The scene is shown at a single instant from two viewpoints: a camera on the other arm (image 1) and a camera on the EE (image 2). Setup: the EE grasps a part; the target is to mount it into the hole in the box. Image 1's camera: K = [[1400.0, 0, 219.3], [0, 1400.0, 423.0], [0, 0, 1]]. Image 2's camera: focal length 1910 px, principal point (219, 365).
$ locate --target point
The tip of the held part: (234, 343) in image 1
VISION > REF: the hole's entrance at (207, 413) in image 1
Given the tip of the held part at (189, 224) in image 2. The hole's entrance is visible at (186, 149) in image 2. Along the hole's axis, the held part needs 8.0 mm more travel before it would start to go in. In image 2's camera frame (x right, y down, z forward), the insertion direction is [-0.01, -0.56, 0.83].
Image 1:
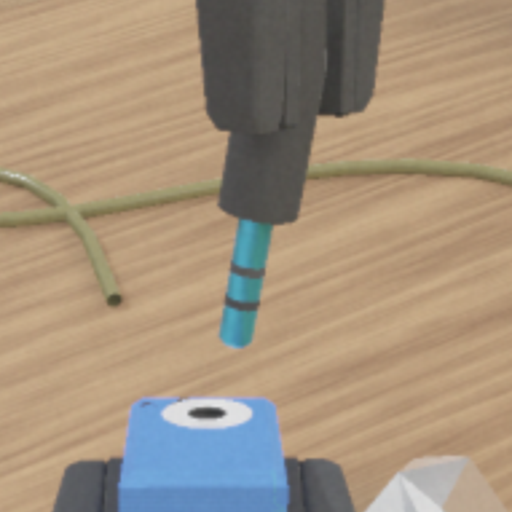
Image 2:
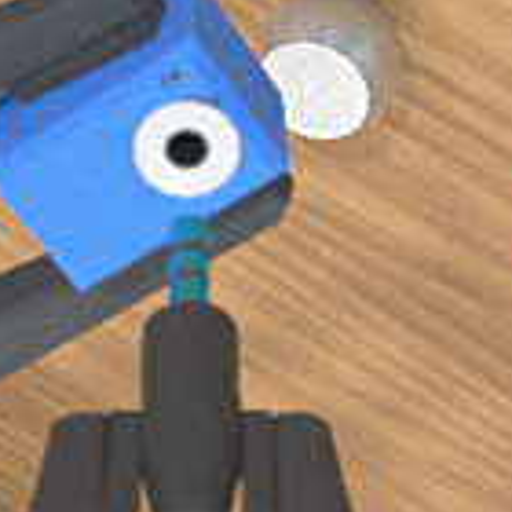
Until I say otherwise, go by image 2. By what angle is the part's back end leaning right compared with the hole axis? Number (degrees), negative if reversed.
0

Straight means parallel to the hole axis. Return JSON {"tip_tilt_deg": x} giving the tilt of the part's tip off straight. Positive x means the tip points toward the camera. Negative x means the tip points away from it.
{"tip_tilt_deg": 11}

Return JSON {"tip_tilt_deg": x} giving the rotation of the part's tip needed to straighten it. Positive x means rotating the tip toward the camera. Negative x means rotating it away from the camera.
{"tip_tilt_deg": -11}

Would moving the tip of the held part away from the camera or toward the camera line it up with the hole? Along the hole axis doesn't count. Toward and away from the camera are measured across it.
Toward

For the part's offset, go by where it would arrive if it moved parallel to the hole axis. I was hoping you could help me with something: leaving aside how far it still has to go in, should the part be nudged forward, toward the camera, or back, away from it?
forward

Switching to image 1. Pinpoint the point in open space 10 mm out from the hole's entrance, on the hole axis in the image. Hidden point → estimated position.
(206, 320)

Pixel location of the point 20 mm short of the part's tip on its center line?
(268, 150)

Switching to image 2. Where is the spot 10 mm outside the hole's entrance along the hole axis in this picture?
(186, 203)

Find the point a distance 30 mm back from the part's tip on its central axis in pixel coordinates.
(190, 480)

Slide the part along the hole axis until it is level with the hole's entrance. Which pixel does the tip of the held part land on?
(189, 180)

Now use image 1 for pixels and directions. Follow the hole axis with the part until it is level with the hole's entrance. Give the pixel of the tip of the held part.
(234, 418)
